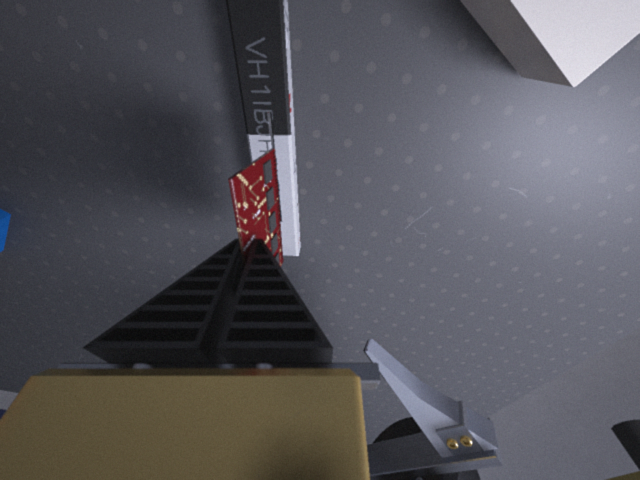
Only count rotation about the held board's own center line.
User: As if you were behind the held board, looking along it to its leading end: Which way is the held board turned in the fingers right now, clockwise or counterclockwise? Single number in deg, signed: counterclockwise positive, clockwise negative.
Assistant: -1
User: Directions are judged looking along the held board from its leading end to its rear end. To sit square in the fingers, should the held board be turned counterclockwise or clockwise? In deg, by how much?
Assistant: Clockwise, 1°
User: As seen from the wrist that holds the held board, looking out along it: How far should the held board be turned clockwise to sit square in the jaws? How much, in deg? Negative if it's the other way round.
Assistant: -1
